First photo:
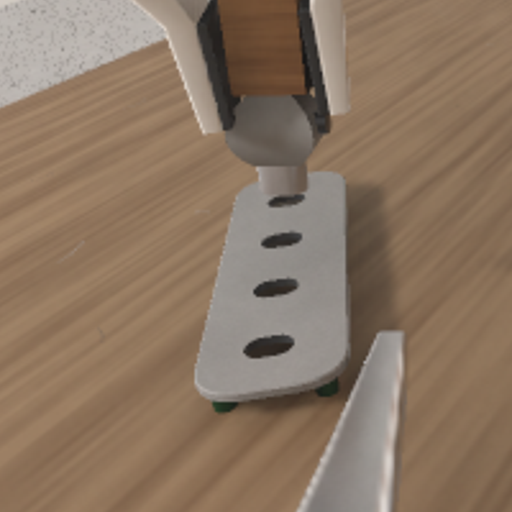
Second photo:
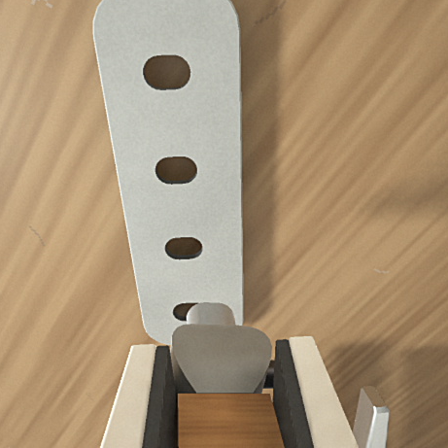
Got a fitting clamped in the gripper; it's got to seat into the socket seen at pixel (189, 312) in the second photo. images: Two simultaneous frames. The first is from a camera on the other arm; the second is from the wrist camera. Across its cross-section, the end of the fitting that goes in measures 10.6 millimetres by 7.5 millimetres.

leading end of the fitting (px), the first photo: (285, 190)
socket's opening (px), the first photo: (269, 346)
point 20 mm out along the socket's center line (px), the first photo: (247, 263)
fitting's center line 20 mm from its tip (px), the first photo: (273, 99)
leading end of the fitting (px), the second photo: (210, 315)
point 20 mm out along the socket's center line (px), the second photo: (186, 371)
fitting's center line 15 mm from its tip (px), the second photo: (217, 373)
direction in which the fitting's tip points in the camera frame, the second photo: [-0.11, -0.36, 0.93]
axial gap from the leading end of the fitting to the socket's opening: 24.2 mm
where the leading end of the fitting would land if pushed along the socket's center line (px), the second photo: (209, 248)
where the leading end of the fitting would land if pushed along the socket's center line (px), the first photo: (306, 284)
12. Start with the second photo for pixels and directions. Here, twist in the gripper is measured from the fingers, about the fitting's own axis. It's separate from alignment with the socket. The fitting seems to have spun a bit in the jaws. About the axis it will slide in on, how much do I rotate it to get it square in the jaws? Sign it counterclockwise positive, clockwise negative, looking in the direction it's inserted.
11°
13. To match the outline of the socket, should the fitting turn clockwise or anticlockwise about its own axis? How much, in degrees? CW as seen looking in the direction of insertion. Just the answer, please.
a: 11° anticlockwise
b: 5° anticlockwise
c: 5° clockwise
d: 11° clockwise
a
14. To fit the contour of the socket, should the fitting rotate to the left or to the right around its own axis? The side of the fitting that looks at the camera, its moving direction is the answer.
left
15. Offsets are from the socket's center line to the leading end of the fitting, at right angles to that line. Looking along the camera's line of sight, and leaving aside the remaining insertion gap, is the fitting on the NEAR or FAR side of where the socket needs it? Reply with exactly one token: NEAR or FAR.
NEAR
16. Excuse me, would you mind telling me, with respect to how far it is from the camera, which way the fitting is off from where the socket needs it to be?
Too near the camera
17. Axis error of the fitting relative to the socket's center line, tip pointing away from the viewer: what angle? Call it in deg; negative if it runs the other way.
+4
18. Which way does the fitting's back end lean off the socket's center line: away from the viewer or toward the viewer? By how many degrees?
4° toward
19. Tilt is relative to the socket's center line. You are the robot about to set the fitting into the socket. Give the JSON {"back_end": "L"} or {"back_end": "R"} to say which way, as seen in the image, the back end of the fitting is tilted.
{"back_end": "R"}
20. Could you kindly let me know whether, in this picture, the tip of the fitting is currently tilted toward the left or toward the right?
The tip is tilted toward the left.
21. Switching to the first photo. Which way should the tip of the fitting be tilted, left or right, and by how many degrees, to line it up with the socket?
Right, 6 degrees
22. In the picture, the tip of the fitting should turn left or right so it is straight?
right
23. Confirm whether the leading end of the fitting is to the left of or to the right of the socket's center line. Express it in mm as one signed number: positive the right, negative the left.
+11.1
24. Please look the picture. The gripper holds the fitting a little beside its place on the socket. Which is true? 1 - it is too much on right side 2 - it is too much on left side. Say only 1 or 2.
1
